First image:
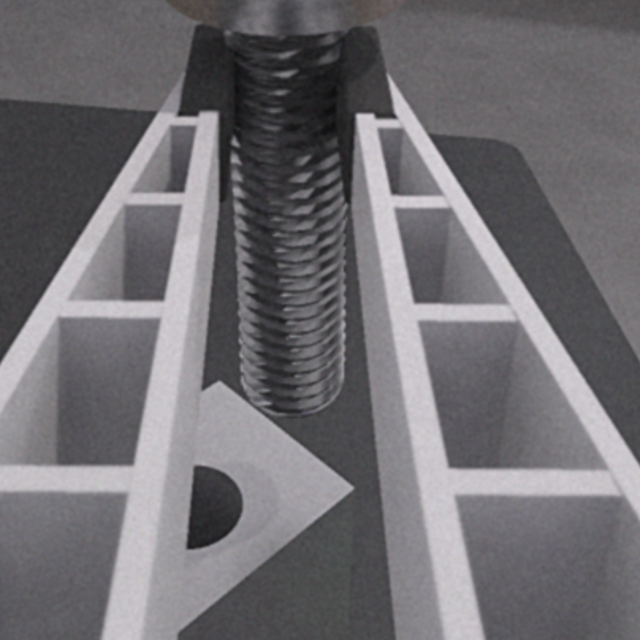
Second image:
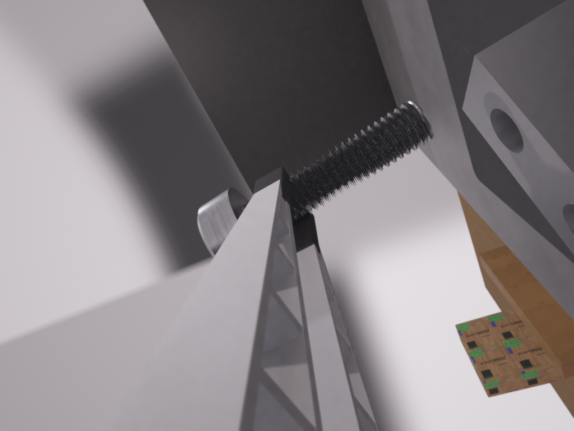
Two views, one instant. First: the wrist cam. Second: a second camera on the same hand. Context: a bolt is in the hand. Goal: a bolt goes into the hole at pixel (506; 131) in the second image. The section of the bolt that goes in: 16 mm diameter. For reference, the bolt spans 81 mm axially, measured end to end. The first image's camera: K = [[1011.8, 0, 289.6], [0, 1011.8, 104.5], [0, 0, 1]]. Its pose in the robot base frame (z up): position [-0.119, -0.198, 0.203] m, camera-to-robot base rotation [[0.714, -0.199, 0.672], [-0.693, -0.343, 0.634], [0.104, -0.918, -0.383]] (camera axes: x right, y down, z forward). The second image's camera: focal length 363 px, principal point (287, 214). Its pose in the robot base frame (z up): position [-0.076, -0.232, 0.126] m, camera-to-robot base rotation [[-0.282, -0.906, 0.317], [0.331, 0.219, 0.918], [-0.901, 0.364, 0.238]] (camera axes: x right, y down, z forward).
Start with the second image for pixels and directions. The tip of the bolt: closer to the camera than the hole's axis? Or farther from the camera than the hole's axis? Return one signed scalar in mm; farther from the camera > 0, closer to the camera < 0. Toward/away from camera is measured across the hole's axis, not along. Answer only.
-2
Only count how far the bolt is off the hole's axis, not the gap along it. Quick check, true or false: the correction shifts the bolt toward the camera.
False
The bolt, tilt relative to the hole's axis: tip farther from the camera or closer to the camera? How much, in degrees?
1.7° farther
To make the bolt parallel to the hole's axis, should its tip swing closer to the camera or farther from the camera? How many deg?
1.7° closer
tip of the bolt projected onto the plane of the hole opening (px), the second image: (481, 84)
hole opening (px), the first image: (191, 505)
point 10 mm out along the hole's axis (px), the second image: (476, 147)
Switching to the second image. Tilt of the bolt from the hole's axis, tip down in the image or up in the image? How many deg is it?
1.7° up
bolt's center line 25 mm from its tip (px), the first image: (290, 254)
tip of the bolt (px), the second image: (420, 119)
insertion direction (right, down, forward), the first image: [0.00, 0.88, 0.47]
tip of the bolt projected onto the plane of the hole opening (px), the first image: (292, 477)
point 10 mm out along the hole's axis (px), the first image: (189, 460)
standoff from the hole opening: 21 mm
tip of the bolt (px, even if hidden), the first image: (292, 381)
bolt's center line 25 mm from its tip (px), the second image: (355, 160)
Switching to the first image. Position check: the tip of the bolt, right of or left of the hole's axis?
right
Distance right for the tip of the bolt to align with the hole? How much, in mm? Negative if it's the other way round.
-16
